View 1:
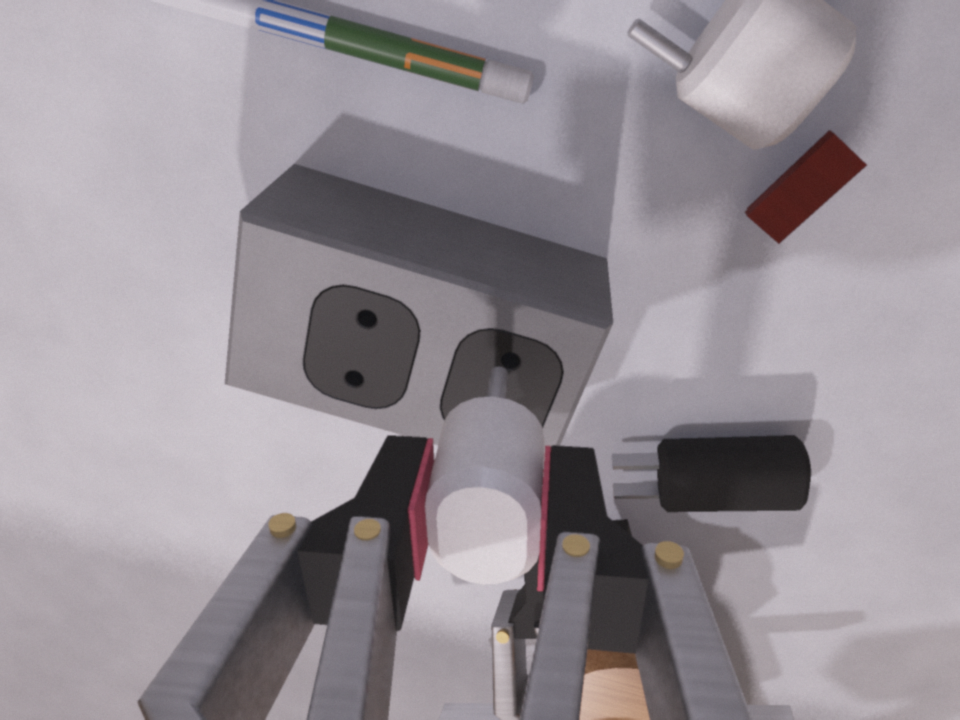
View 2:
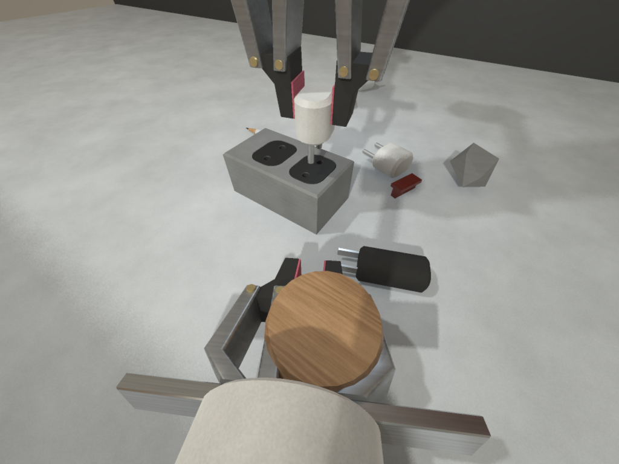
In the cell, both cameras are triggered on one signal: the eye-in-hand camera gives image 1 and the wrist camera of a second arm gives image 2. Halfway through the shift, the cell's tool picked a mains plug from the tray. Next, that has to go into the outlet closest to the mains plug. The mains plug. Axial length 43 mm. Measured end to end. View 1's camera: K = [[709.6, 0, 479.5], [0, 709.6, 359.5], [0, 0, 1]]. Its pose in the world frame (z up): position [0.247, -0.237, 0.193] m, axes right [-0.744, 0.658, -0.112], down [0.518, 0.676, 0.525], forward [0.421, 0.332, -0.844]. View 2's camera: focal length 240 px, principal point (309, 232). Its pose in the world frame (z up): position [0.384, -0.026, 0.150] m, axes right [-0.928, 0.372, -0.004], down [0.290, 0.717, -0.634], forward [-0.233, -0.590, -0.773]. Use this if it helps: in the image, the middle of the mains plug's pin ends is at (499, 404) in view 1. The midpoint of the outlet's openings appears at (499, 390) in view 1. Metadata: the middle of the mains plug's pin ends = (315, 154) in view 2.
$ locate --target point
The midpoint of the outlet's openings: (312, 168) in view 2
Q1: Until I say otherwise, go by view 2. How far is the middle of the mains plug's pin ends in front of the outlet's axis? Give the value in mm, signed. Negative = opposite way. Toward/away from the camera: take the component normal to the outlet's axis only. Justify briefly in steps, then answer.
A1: View 2: tip at (315, 154), outlet at (312, 168)
View 1: tip at (499, 404), outlet at (499, 390)
Let g be the gap along the axis, d the offset away from view 2's camera, and s the offset to the right in view 2
s ≈ 1.5 mm
In view 2 it looks 9.4 mm out along the axis: 0.81 g + 0.58 d = 9.4
In view 1 it looks 3.5 mm out along the axis: 0.57 g - 0.75 d - 0.35 s = 3.5
Solving: g = 10.0 mm, d = 2.2 mm
=> -2.2
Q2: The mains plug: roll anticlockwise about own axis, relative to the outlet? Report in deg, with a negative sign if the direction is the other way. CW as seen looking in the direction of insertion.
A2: 16
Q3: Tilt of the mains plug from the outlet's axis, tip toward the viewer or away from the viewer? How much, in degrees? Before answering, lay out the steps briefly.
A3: If it were straight, the mains plug would be seen about 57° from end-on
It's seen about 55° from end-on
Its rear end leans 57 - 55 = 2° toward the viewer, so its tip points away from the viewer
=> away, 2°
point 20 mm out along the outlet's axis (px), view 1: (492, 438)
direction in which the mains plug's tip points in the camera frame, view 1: [0.10, -0.55, 0.83]
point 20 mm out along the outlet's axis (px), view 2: (313, 144)
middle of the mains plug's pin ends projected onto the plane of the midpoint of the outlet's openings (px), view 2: (314, 166)
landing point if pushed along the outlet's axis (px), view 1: (502, 382)
